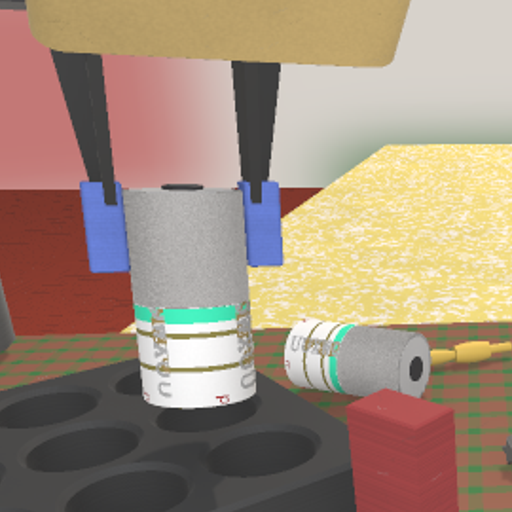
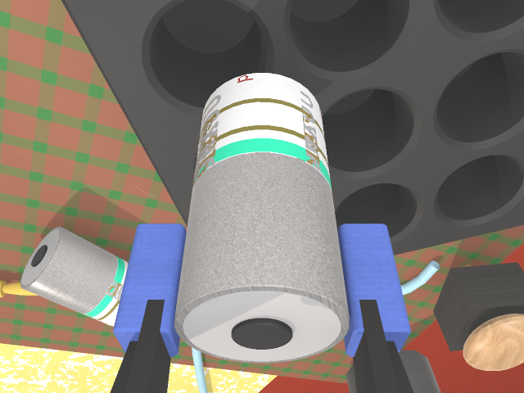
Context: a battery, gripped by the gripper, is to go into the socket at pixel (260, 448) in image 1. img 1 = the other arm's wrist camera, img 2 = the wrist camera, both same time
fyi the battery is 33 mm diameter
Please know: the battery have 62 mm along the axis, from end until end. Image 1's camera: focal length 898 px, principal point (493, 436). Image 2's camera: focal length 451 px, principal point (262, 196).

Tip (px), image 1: (201, 394)
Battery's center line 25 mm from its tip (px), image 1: (193, 313)
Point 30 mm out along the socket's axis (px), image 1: (246, 358)
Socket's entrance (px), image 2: (209, 60)
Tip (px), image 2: (262, 123)
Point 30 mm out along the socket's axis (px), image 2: (209, 116)
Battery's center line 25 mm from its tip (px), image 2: (262, 189)
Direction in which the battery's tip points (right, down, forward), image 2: [0.00, -0.75, 0.66]
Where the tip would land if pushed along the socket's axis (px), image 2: (257, 92)
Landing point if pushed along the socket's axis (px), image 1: (209, 443)

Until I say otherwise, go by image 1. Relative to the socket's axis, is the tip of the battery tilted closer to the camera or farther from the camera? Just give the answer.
Closer

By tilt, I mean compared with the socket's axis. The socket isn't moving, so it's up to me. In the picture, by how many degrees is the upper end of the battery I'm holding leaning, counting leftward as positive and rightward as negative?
-4°

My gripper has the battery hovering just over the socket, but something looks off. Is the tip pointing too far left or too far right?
Too far left.

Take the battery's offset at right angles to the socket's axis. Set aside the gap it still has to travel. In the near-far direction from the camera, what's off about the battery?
It's too far from the camera.
